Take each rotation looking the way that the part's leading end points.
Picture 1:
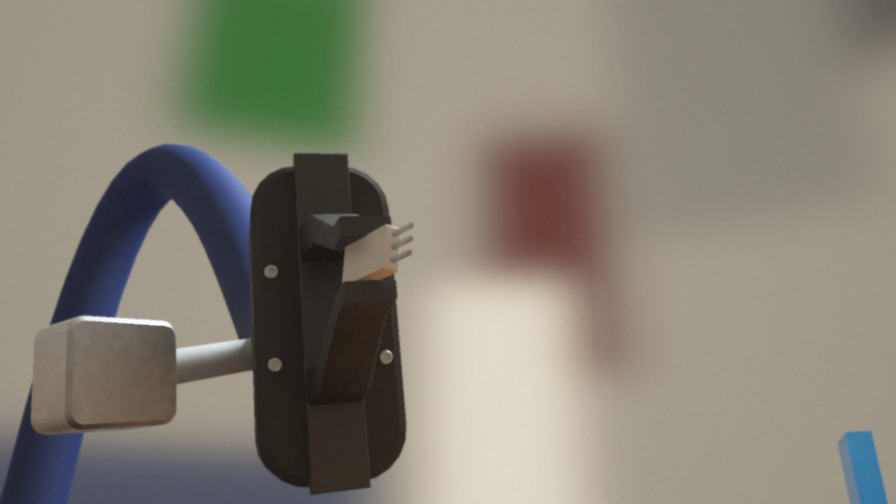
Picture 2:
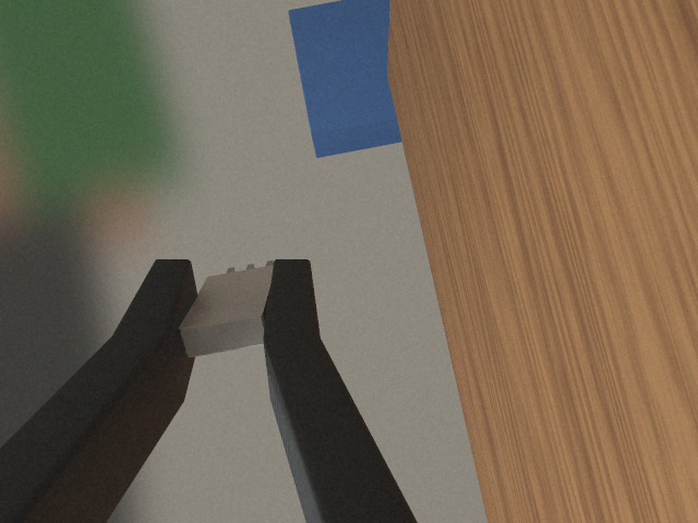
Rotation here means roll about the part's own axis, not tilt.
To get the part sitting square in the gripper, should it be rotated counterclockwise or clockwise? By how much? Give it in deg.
Clockwise, 10°
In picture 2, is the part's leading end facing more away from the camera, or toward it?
Away
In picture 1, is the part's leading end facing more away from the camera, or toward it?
Toward
